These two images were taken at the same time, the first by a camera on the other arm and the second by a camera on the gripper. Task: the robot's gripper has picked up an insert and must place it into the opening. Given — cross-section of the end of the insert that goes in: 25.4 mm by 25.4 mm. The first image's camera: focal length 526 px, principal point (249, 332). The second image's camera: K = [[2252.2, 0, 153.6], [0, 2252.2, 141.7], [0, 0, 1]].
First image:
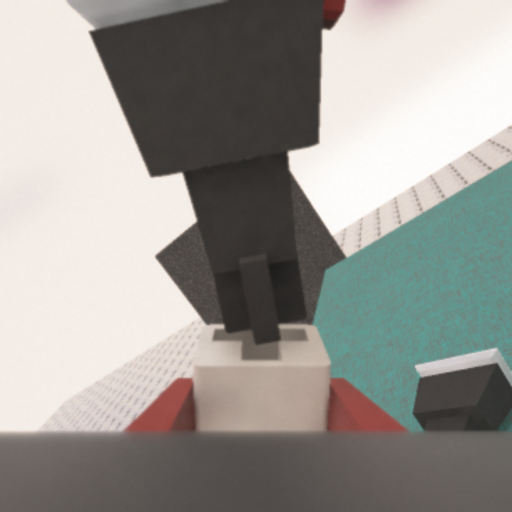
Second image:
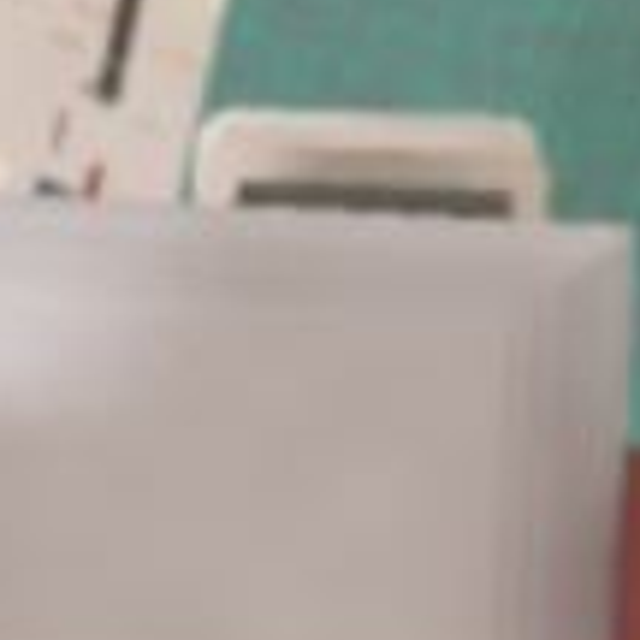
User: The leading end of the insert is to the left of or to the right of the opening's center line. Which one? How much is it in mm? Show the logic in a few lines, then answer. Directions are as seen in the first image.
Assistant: Leading end at (266, 330), opening at (260, 343)
Gap along the axis ≈ 3.2 mm
Pushed straight in, it lands at (266, 340)
Its miss has a component of 6.3 px right
Scale that way ≈ 3.36 px/mm
Offset = 6.3 / 3.36 = 1.9 mm
=> right, 1.9 mm
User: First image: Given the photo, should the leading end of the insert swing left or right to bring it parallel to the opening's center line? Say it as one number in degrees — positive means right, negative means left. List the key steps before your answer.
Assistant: Leading end at (266, 330)
50 mm back along its center line: (234, 156)
If it were straight, that would be at (268, 152)
The difference has a component of 34.6 px left
At about 3.71 px/mm, that's 34.6 / 3.71 = 9.3 mm
Its back end leans asin(9.3 / 50) = 11° that way, so its leading end points right
=> -11
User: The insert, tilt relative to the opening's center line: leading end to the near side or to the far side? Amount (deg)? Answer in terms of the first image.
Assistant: 0 degrees
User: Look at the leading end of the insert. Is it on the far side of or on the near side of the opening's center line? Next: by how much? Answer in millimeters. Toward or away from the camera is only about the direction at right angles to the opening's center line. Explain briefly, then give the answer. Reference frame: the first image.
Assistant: Leading end at (266, 330), opening at (260, 343)
Gap along the axis ≈ 3.2 mm
Pushed straight in, it lands at (266, 340)
Its miss has a component of 2.6 px to the far side
Scale that way ≈ 1.09 px/mm
Offset = 2.6 / 1.09 = 2.4 mm
=> far side, 2.4 mm
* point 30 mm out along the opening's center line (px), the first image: (261, 240)
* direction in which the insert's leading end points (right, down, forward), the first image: [0.19, 0.94, 0.29]
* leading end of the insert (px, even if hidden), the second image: (388, 303)
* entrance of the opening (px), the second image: (368, 318)
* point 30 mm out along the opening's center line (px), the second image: (375, 377)
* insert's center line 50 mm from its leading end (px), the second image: (296, 397)
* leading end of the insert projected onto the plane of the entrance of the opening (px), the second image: (387, 297)
